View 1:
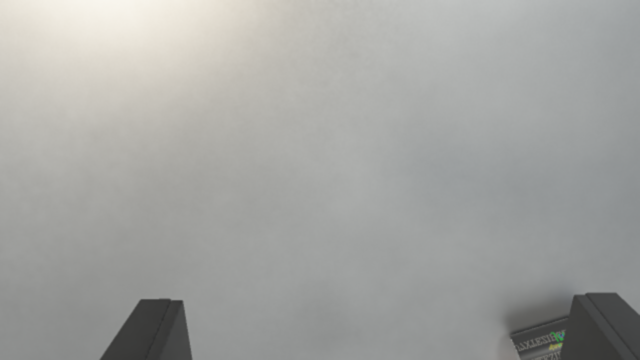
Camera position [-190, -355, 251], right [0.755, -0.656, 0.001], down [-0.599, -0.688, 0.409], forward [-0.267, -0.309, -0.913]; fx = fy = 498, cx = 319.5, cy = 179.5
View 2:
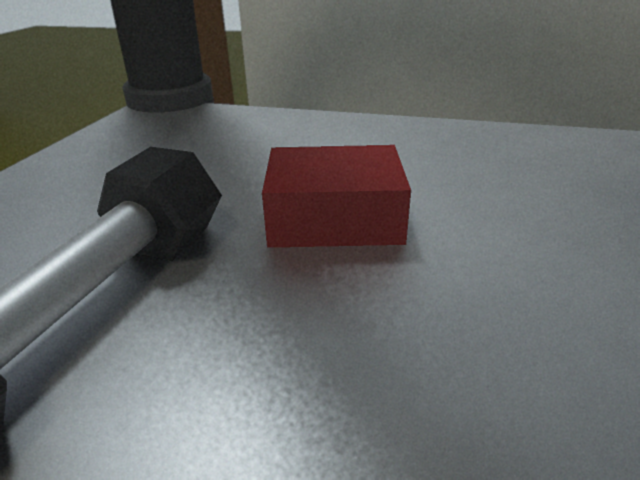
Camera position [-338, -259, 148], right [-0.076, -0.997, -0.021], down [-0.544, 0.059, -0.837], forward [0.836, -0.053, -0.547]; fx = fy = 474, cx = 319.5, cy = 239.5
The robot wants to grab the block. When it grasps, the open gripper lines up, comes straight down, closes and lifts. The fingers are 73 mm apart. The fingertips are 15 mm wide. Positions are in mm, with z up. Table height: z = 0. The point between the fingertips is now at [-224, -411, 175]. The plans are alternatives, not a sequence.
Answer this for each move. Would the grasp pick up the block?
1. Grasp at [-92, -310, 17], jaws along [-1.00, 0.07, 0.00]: Yes.
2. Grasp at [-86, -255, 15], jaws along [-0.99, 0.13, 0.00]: Yes.
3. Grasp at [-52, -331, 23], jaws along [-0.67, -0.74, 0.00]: No.
